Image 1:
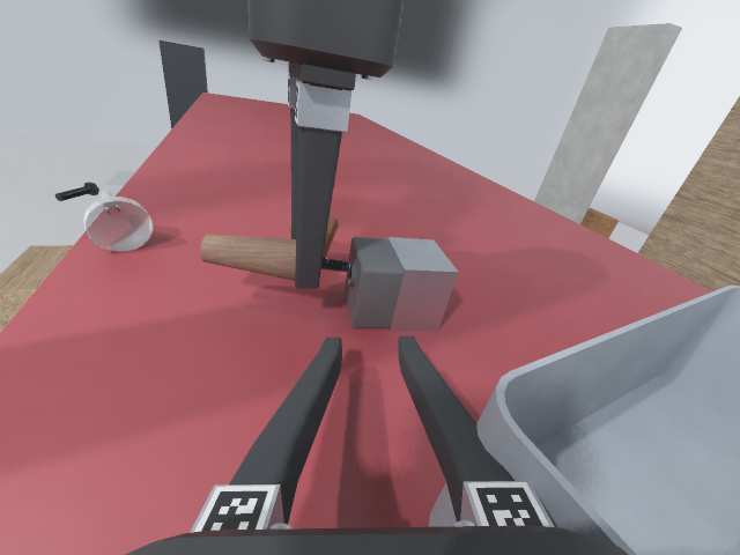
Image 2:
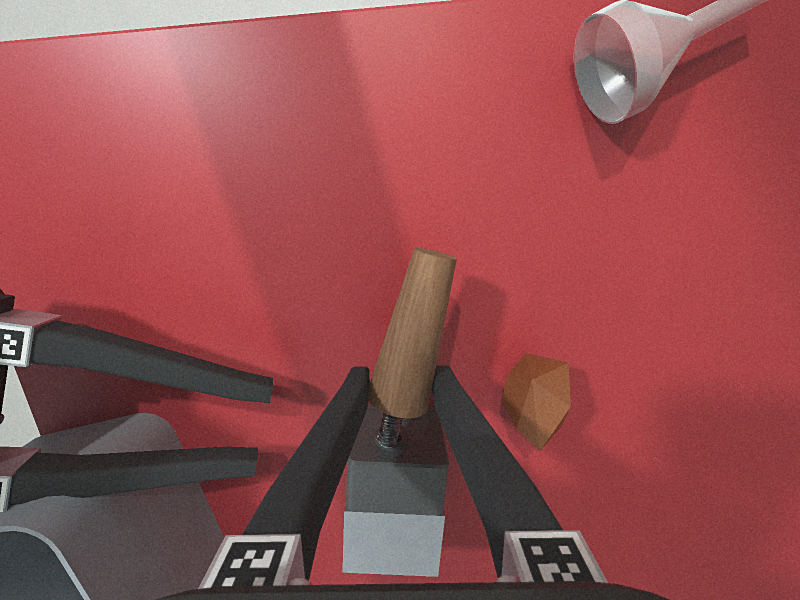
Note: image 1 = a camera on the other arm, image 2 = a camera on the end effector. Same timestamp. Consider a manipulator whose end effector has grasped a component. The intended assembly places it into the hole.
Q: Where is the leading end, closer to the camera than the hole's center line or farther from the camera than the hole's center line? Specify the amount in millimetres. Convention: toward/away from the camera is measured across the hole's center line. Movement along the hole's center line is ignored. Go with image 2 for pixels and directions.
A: 6.9 mm closer
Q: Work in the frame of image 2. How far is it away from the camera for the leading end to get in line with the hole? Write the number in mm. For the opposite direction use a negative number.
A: 6.9
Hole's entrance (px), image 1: (349, 274)
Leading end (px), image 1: (350, 267)
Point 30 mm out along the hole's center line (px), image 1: (306, 272)
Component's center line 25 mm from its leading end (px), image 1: (313, 262)
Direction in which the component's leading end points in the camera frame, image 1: [0.99, 0.13, 0.10]
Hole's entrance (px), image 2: (391, 434)
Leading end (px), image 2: (386, 441)
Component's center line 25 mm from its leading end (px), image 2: (397, 397)
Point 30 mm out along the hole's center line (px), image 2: (395, 381)
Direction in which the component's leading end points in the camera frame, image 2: [-0.23, 0.94, 0.26]
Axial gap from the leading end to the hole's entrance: 0.9 mm
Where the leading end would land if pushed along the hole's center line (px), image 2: (386, 443)
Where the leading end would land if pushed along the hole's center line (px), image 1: (351, 267)
